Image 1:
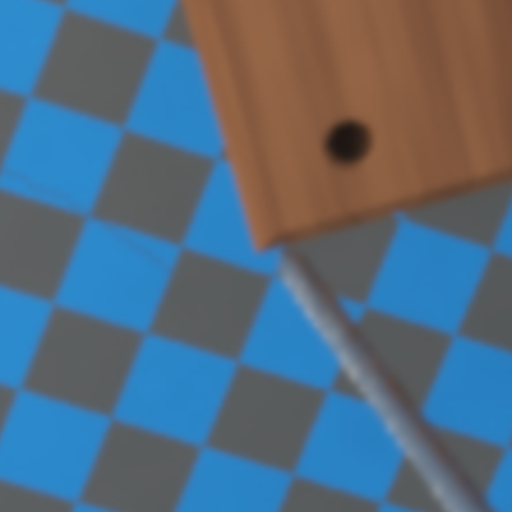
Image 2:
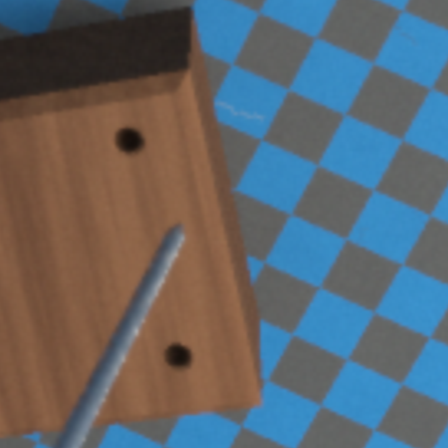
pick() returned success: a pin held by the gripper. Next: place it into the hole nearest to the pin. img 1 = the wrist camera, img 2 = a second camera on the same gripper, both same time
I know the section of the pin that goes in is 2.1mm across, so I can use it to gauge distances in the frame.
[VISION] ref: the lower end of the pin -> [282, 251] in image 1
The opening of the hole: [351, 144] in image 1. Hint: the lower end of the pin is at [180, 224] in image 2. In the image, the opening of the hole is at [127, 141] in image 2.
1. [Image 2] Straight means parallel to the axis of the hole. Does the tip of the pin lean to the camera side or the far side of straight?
It leans to the camera side, by 2°.

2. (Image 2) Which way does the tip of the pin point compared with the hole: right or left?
Right

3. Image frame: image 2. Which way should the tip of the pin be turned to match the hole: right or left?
Left

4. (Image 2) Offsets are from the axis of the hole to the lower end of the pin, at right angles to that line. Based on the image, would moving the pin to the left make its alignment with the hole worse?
No

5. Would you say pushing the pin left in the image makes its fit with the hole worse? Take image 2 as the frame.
No

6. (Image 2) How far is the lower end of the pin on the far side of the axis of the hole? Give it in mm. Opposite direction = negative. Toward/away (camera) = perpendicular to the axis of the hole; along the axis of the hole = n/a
0.8

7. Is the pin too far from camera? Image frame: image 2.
Yes
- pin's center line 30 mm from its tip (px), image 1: [425, 447]
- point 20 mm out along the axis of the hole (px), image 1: [384, 258]
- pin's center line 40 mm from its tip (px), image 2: [88, 404]
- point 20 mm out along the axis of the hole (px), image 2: [119, 210]
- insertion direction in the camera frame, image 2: [0.21, -0.29, 0.93]
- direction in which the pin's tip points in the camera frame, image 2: [0.39, -0.29, 0.87]
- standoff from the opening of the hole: 20.2 mm
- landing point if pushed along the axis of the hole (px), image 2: [184, 153]
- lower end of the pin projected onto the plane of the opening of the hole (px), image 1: [257, 135]
